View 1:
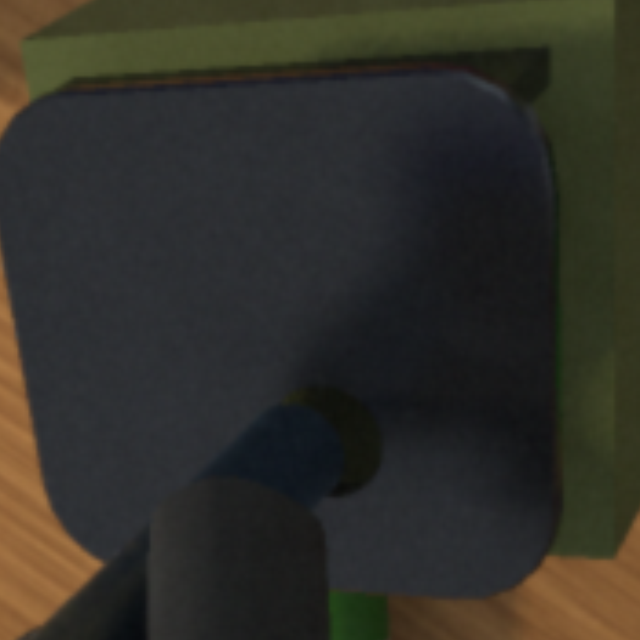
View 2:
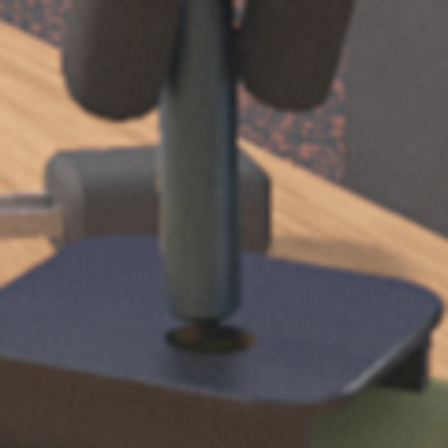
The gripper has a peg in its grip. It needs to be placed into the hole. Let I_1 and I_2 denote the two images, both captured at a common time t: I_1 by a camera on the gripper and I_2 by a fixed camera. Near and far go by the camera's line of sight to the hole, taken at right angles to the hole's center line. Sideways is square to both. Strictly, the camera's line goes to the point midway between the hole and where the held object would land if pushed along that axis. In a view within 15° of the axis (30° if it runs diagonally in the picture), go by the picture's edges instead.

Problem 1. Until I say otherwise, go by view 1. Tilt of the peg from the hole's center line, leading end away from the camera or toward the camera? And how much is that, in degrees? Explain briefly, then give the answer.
If it were straight, the peg would be seen about 33° from end-on
It's seen about 34° from end-on
Its rear end leans 34 - 33 = 1° away from the camera, so its leading end points toward the camera
Answer: Toward, 1°
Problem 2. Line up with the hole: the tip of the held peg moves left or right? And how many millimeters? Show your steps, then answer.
Leading end at x=300, y=447, hole at x=325, y=442
Gap along the axis ≈ 2.7 mm
Pushed straight in, it lands at x=311, y=434
Its miss has a component of 15.5 px left
Scale that way ≈ 11.13 px/mm
Offset = 15.5 / 11.13 = 1.4 mm
Answer: Right, 1.4 mm
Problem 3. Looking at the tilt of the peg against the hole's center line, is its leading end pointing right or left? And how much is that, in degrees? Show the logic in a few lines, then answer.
Leading end at x=300, y=447
30 mm back along its center line: x=145, y=607
If it were straight, that would be at x=160, y=609
The difference has a component of 13.3 px left
At about 12.86 px/mm, that's 13.3 / 12.86 = 1.0 mm
Its rear end leans asin(1.0 / 30) = 2° that way, so its leading end points right
Answer: Right, 2°
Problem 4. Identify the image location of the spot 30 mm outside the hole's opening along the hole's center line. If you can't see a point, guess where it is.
x=190, y=602
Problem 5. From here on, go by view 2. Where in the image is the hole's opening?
x=210, y=338
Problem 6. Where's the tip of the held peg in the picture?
x=203, y=313
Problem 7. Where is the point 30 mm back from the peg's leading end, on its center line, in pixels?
x=196, y=59
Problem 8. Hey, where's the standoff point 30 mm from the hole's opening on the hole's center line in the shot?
x=214, y=87
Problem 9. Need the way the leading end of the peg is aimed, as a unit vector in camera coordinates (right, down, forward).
[-0.01, 0.92, 0.40]
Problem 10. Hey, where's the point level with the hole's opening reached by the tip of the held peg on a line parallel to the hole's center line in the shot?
x=202, y=335
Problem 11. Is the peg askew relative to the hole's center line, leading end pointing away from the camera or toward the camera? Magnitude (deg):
Toward, 1°
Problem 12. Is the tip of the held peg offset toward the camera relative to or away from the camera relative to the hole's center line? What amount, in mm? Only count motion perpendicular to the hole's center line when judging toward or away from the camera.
Away, 1.1 mm
